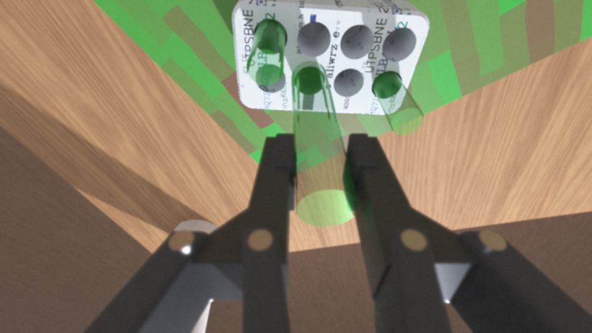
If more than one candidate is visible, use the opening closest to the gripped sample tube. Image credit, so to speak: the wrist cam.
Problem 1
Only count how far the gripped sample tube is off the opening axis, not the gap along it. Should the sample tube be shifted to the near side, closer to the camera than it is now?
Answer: Yes
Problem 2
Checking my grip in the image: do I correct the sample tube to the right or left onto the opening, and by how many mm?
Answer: Right, 5.0 mm
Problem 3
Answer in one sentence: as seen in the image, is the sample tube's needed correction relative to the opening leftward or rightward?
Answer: Its needed correction is rightward.
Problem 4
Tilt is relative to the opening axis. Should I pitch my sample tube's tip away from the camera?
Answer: Yes.
